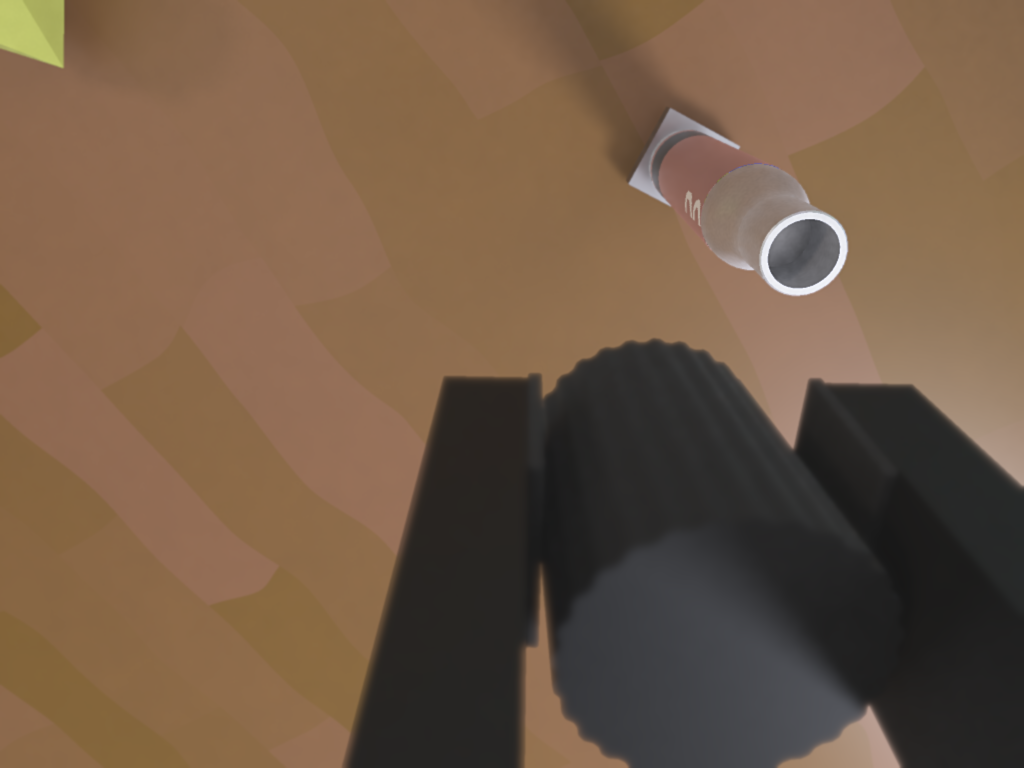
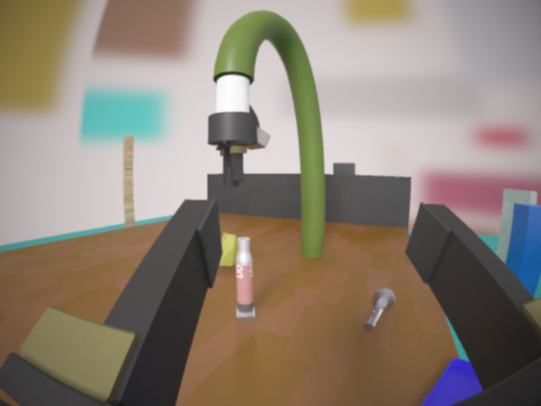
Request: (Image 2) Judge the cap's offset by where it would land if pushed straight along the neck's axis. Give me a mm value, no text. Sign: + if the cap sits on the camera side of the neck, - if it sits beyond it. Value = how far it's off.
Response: -36.7
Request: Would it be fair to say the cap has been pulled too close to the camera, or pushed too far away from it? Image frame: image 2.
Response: pushed
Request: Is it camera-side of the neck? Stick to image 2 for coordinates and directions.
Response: No.
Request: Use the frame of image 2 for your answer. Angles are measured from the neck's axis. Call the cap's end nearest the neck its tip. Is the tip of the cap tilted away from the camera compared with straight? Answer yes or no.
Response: yes
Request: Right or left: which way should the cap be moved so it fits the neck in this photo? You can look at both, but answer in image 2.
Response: right
